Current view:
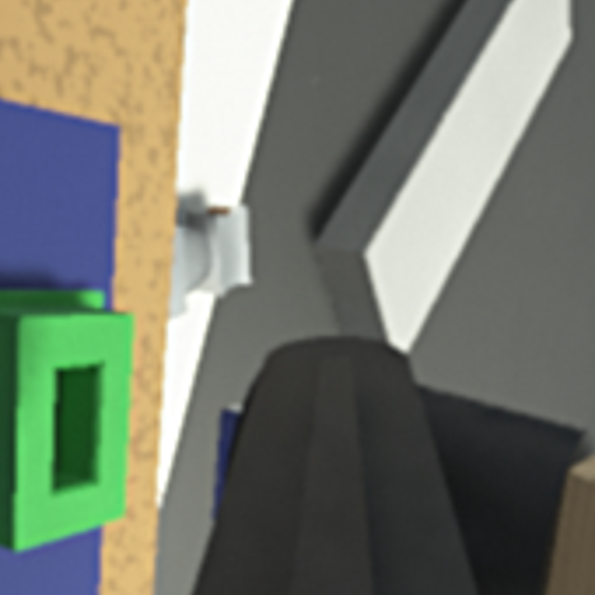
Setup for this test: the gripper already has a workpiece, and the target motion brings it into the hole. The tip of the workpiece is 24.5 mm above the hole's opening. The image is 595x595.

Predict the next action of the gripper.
It's lined up and straight, so push it straight in.

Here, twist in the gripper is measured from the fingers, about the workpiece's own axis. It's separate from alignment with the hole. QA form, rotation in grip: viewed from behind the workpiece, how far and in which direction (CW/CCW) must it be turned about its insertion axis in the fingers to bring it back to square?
14° CCW

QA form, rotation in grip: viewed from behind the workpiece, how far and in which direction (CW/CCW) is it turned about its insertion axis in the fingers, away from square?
14° CW

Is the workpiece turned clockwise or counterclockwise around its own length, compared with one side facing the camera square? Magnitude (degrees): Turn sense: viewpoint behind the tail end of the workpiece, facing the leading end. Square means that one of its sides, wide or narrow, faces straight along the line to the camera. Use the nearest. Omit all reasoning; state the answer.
Counterclockwise, 16°
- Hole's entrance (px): [77, 427]
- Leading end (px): [229, 462]
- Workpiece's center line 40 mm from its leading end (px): [545, 536]
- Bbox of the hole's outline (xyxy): [53, 364, 101, 492]
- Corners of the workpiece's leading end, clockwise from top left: [220, 409], [247, 404], [238, 510], [211, 520]
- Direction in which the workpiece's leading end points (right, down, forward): [-0.88, -0.22, 0.42]
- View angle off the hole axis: 50°
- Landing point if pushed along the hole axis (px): [76, 426]
